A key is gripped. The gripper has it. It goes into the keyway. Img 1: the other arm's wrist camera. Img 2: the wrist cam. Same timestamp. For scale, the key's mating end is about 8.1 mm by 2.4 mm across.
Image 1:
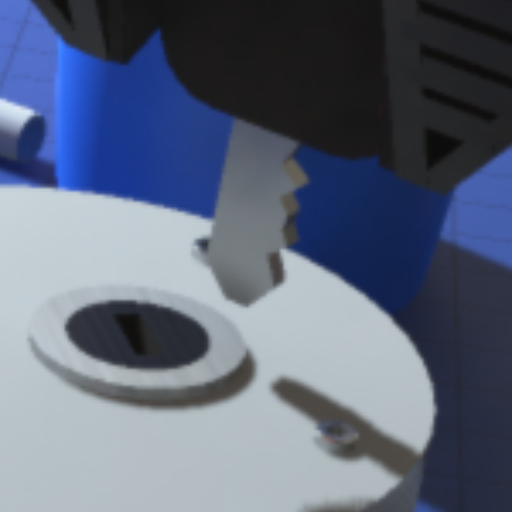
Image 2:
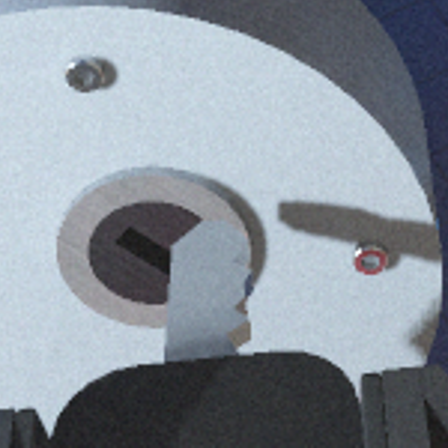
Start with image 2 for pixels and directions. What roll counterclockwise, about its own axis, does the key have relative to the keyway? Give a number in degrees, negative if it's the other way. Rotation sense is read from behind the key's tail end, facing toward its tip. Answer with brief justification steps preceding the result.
Across its tip, its midline runs from (202, 231) to (226, 229)
Matched to the keyway, that would run from (204, 224) to (223, 235)
So it's rolled about 43° counterclockwise
Answer: 43

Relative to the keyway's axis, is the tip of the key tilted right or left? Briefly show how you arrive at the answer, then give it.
Tip at (214, 230)
20 mm back along its center line: (209, 390)
If it were straight, that would be at (198, 392)
The difference has a component of 11.0 px right
At about 11.32 px/mm, that's 11.0 / 11.32 = 1.0 mm
Its tail end leans asin(1.0 / 20) = 3° that way, so its tip points left
Answer: left

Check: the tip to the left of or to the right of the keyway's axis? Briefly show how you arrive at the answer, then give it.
Tip at (214, 230), keyway at (153, 253)
Gap along the axis ≈ 4.1 mm
Pushed straight in, it lands at (217, 202)
Its miss has a component of 56.3 px right
Scale that way ≈ 9.39 px/mm
Offset = 56.3 / 9.39 = 6.0 mm
Answer: right

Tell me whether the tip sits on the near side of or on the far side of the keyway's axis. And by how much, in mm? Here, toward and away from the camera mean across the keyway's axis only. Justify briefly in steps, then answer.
Image 2: tip at (214, 230), keyway at (153, 253)
Image 1: tip at (242, 299), keyway at (137, 334)
Let g be the gap along the axis, d the offset away from image 2's camera, and s the offset to the right in image 2
s ≈ 6.0 mm
In image 2 it looks -2.9 mm out along the axis: 0.69 g + 0.73 d - 0.02 s = -2.9
In image 1 it looks 4.7 mm out along the axis: 0.89 g - 0.36 d - 0.29 s = 4.7
Solving: g = 4.1 mm, d = -7.7 mm
Answer: near side, 7.7 mm
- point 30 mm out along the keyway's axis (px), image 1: (176, 37)
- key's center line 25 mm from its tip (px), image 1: (294, 55)
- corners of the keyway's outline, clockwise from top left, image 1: (112, 314), (139, 313), (164, 355), (136, 356)
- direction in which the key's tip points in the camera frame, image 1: [-0.16, 0.81, 0.57]
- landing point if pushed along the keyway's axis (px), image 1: (236, 337)

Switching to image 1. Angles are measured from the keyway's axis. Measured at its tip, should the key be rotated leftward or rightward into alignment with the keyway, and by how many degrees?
Rightward, 3°

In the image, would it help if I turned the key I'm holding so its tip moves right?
Yes
